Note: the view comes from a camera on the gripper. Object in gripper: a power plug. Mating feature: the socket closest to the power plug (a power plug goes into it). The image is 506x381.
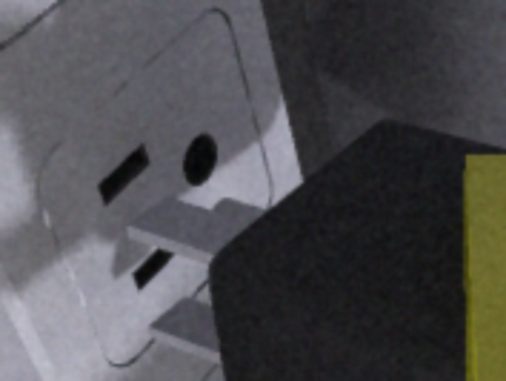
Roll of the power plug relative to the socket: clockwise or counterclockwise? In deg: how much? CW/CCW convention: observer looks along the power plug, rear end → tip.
10 degrees clockwise
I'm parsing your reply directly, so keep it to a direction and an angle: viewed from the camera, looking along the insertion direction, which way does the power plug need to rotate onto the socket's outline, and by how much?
counterclockwise 10°
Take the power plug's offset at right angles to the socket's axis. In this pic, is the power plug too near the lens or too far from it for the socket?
Too near
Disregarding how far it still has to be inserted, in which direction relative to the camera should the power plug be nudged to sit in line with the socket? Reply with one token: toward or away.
away
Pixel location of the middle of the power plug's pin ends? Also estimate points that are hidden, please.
[185, 243]
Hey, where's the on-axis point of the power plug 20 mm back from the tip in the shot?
[340, 294]
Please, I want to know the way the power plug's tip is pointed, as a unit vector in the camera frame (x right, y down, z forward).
[-0.86, -0.30, 0.40]
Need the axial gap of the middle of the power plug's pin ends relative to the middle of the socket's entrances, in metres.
0.006
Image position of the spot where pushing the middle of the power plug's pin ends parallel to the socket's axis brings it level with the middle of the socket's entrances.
[143, 228]
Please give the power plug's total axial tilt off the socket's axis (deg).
0
